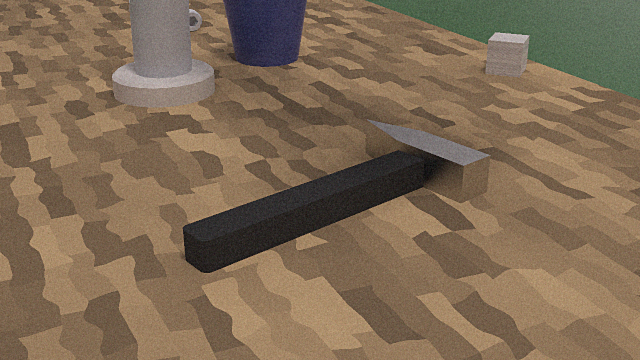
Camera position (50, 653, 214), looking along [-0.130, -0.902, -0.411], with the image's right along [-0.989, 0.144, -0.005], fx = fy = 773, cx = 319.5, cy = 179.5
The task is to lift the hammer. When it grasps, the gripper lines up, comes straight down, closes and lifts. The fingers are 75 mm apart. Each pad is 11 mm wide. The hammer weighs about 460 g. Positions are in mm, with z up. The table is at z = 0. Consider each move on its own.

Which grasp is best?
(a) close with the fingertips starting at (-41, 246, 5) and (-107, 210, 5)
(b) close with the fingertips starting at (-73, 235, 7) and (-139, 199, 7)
(b)

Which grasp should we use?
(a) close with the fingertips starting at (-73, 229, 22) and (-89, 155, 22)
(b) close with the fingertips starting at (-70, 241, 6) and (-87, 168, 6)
(a)

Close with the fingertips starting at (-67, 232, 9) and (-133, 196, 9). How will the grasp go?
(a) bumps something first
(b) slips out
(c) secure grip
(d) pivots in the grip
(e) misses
c
